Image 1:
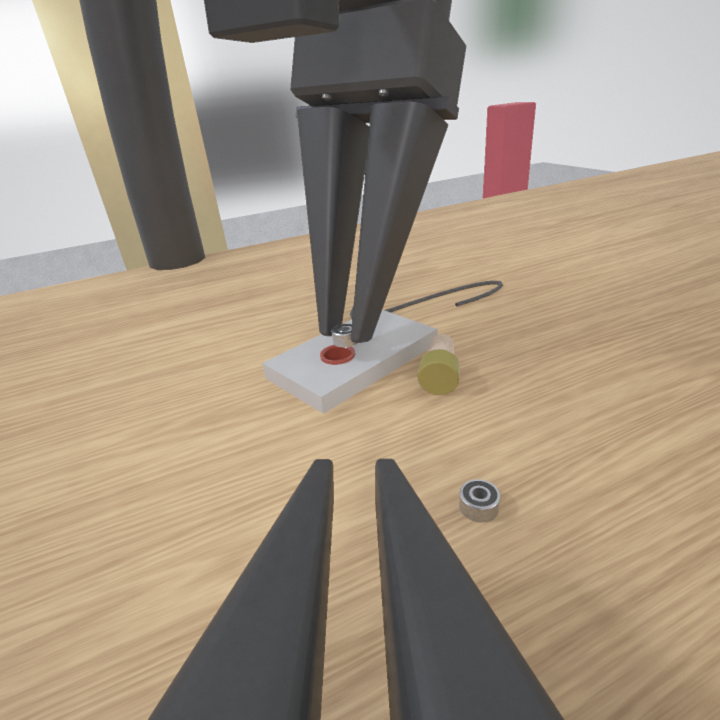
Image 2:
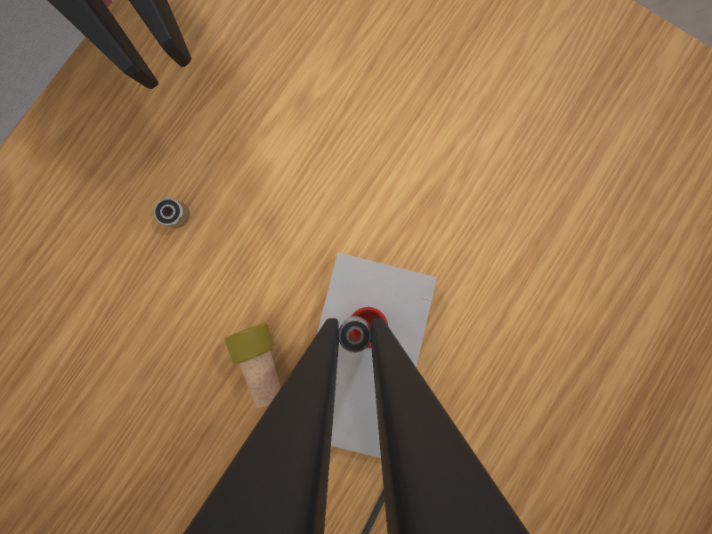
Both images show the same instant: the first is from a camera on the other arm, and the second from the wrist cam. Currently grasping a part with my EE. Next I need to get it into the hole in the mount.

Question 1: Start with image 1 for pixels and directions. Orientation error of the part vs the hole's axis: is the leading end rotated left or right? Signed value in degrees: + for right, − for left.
0
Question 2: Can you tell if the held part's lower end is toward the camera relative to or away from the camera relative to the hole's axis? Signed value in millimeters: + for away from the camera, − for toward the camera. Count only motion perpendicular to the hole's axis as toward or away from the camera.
-4
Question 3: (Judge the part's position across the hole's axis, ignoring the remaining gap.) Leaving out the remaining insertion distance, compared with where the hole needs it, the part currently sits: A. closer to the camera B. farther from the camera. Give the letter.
A
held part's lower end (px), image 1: [346, 340]
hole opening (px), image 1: [337, 352]
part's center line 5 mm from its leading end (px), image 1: [345, 333]
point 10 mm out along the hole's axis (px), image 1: [335, 338]
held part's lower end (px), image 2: [354, 332]
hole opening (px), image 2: [368, 327]
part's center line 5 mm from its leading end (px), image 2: [355, 334]
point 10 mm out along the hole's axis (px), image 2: [369, 330]
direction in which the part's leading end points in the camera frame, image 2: [-0.02, 0.05, 1.00]
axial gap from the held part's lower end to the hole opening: 9 mm
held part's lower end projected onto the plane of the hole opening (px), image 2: [354, 329]
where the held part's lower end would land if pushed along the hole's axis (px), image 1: [347, 354]
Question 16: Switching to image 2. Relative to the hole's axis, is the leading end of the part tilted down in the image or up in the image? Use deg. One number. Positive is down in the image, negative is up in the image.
-1
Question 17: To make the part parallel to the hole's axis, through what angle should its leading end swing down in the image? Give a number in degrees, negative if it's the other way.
1
